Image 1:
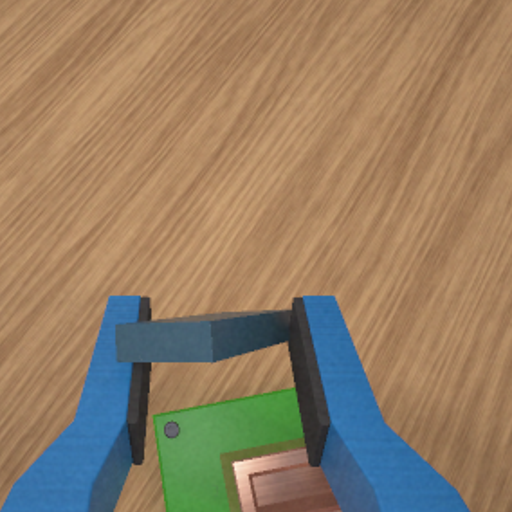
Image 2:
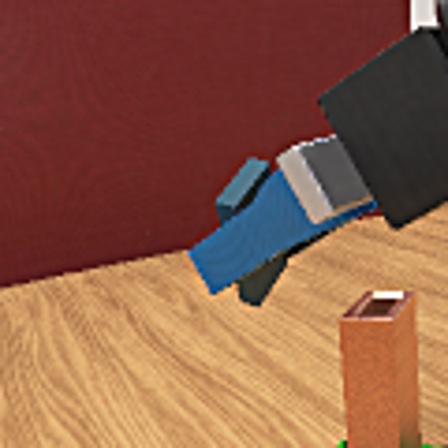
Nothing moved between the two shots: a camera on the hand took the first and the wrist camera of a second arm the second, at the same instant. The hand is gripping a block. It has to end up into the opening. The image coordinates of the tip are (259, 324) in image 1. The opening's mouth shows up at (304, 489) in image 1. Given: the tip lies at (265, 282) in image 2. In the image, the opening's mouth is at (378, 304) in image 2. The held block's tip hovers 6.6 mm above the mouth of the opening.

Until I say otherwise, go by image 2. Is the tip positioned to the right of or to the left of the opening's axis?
left

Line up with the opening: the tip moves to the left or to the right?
right

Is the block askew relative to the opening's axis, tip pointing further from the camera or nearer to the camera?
further

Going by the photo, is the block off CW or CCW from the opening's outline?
It's off 11° CW.

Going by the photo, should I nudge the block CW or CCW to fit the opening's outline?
Nudge it 11° CCW.

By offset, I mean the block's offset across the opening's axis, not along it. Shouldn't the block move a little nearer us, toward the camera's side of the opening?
Yes

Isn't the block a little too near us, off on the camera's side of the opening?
No

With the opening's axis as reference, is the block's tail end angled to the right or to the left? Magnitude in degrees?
3° left
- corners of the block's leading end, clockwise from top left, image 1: (221, 312), (297, 308), (300, 338), (223, 339)
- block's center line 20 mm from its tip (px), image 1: (219, 331)
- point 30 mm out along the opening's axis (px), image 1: (340, 506)
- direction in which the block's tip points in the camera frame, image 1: [0.52, 0.14, 0.84]
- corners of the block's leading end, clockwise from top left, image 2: (270, 258), (288, 264), (259, 308), (241, 302)
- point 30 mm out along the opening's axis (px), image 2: (373, 202)
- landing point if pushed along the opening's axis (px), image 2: (267, 304)
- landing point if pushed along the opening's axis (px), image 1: (256, 330)

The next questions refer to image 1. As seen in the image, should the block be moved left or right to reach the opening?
Right

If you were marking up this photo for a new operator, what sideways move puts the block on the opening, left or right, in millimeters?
Right, 8.1 mm
